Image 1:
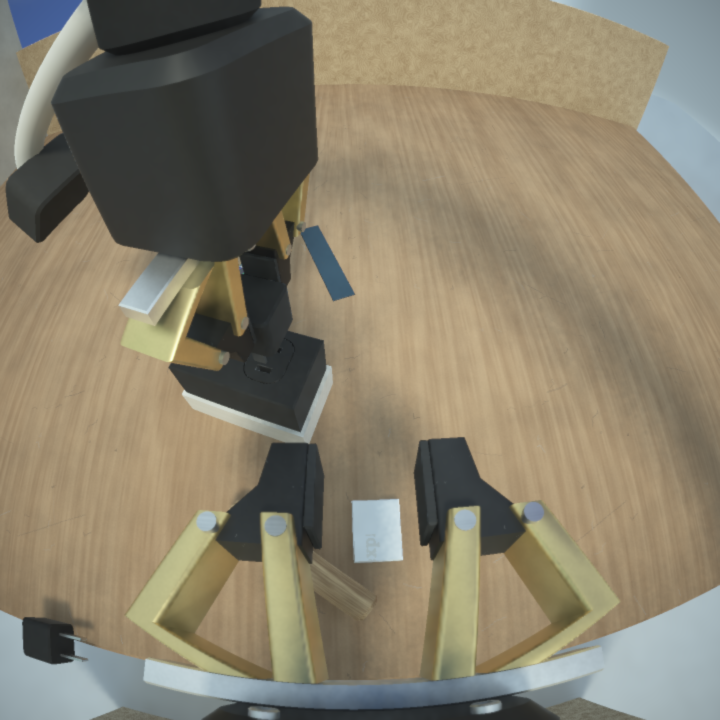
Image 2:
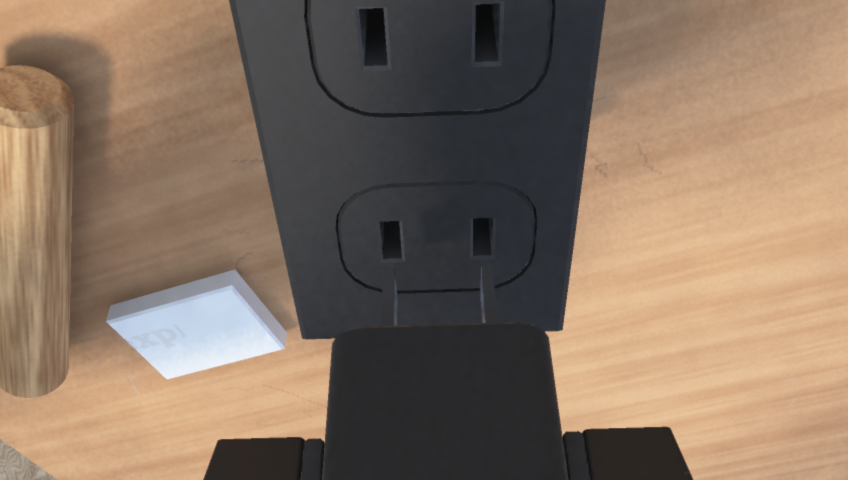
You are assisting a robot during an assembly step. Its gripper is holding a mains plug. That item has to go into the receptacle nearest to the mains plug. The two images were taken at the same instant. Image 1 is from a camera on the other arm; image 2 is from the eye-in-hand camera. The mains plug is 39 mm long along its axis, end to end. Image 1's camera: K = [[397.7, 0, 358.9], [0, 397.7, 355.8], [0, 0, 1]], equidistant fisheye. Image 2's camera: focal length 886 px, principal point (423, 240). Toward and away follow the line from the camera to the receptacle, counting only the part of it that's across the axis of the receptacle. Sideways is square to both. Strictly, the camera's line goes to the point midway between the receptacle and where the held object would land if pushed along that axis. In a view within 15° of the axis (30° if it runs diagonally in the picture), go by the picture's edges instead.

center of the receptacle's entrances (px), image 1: (268, 358)
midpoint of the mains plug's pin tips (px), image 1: (266, 350)
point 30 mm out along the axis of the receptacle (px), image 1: (257, 322)
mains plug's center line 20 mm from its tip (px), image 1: (258, 326)
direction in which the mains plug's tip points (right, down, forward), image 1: [-0.02, 0.53, 0.85]
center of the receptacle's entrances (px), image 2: (436, 240)
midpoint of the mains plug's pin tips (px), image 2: (438, 279)
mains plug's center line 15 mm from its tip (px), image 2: (441, 373)
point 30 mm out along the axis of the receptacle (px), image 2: (443, 429)
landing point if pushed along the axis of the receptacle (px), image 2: (436, 240)
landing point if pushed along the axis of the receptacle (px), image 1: (268, 358)
